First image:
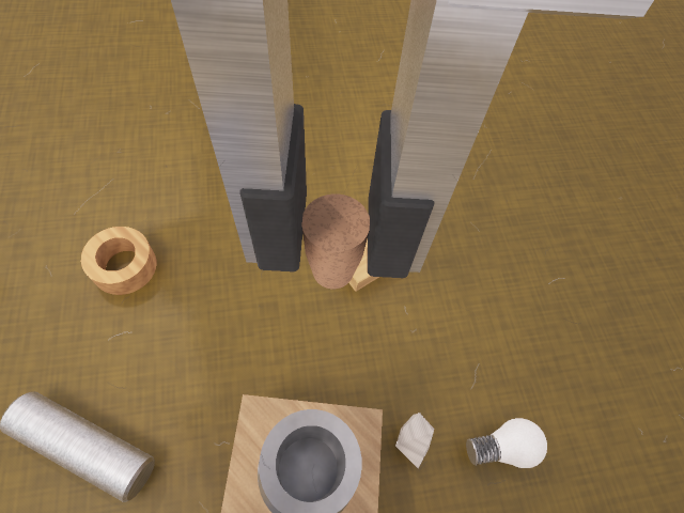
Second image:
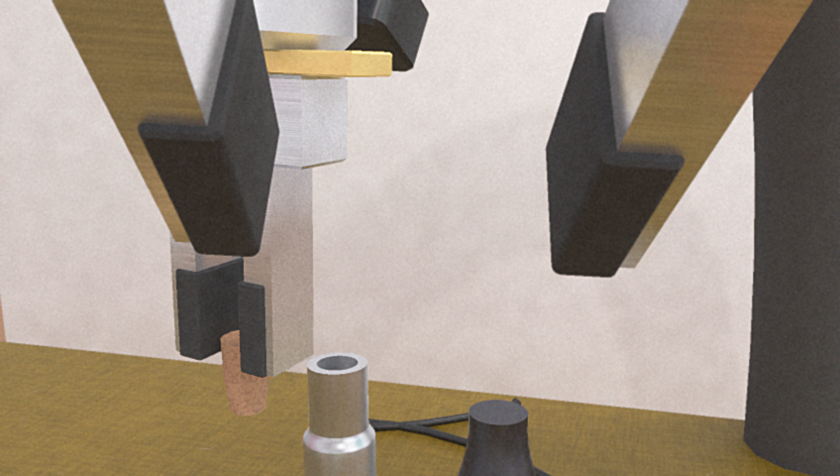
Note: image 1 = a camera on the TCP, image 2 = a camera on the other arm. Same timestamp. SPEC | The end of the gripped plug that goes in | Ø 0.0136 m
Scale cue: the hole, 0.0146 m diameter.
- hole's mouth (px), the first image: (310, 462)
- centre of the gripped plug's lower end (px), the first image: (333, 270)
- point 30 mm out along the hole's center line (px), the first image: (316, 448)
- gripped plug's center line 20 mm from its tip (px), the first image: (335, 227)
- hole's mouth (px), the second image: (337, 362)
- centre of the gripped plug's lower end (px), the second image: (247, 407)
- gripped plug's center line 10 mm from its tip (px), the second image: (247, 377)
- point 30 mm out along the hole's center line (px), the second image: (335, 280)
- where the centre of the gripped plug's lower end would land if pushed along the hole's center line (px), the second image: (248, 409)
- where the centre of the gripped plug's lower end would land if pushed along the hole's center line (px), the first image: (333, 271)
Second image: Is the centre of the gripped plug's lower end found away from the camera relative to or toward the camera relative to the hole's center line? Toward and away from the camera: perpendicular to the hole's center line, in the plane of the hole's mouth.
toward
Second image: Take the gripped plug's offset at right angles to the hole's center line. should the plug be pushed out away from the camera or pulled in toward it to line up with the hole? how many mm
pushed out away from the camera, 33.7 mm
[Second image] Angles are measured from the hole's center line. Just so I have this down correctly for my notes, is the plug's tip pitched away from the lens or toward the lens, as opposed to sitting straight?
Away
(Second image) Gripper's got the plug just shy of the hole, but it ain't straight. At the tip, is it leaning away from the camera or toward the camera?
Away
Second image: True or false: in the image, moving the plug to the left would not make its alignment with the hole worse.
False
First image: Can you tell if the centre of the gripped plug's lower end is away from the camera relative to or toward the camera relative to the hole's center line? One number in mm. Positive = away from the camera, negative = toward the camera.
44.4
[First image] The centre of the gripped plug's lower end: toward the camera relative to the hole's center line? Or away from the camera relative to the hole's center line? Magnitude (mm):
away, 44.4 mm
